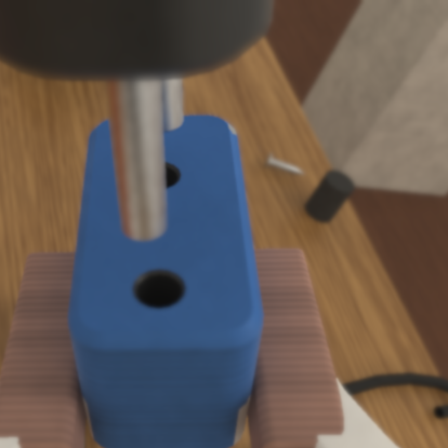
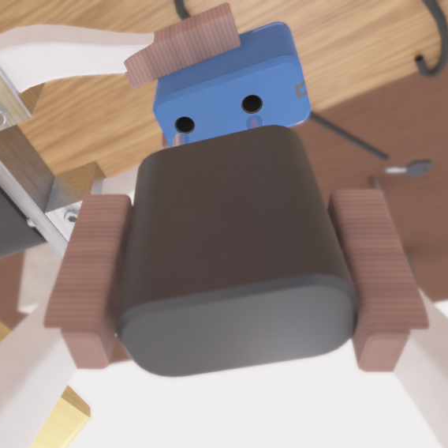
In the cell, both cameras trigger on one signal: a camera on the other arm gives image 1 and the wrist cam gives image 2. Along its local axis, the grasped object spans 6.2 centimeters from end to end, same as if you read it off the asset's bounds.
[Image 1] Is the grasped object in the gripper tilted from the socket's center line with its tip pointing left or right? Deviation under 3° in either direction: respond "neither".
neither
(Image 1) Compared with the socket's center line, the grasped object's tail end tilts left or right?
left
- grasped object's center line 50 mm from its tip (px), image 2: (231, 277)
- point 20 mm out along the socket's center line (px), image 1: (155, 62)
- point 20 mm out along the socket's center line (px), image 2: (217, 159)
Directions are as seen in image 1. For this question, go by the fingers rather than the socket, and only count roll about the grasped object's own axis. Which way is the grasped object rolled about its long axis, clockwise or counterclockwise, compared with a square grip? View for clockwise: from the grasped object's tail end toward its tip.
counterclockwise
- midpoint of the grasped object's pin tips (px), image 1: (155, 172)
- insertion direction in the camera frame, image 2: [0.03, -0.70, 0.71]
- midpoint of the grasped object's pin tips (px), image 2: (217, 130)
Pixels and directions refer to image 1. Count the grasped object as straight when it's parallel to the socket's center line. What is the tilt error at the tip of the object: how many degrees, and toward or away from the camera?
3° toward the camera
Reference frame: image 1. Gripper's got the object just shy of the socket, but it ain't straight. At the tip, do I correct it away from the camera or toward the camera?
Away
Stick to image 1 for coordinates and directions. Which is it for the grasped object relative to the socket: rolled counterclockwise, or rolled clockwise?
clockwise
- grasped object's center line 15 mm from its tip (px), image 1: (146, 28)
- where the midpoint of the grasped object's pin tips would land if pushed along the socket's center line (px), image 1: (156, 227)
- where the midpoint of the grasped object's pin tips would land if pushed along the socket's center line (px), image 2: (217, 114)
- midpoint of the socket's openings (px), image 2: (217, 115)
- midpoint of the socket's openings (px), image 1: (158, 227)
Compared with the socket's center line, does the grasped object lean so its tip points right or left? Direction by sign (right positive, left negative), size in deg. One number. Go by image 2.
-3
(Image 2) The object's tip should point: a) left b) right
b
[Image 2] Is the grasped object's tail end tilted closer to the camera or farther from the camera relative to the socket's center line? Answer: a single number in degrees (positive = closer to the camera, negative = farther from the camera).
+3
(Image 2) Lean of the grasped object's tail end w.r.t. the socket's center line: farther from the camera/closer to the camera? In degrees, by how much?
closer, 3°
